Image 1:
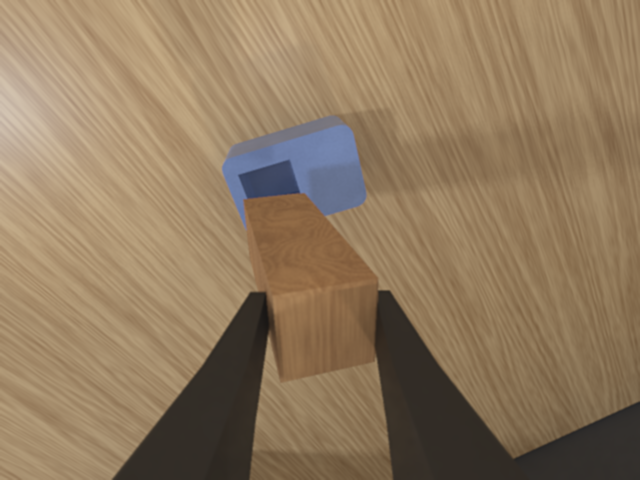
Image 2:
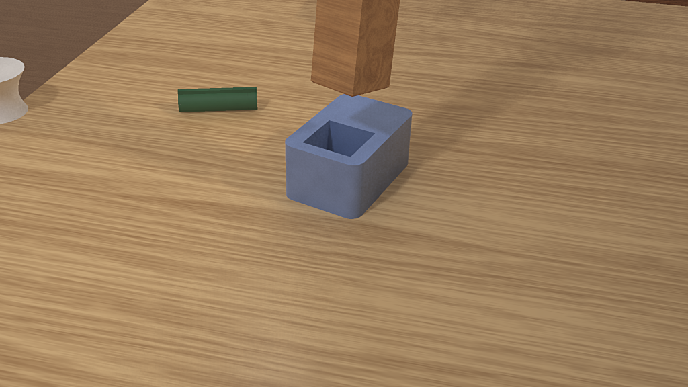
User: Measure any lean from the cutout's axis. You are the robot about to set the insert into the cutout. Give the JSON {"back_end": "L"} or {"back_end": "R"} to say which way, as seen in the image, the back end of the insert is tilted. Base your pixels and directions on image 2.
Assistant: {"back_end": "R"}
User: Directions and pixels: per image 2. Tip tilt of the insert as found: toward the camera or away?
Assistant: As found, the tip is tilted 9° toward the camera.
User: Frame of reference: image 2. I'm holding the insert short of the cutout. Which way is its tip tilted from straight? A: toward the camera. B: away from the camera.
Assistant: A
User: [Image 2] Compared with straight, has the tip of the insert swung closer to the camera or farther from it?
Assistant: closer
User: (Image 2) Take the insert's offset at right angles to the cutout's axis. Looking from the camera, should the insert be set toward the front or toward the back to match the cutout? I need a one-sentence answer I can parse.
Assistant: It should be set toward the back.
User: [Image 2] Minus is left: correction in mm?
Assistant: -6.0 mm
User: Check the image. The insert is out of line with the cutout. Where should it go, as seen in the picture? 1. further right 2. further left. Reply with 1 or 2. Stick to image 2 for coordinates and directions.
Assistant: 2
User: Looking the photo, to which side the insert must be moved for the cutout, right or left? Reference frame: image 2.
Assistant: Left
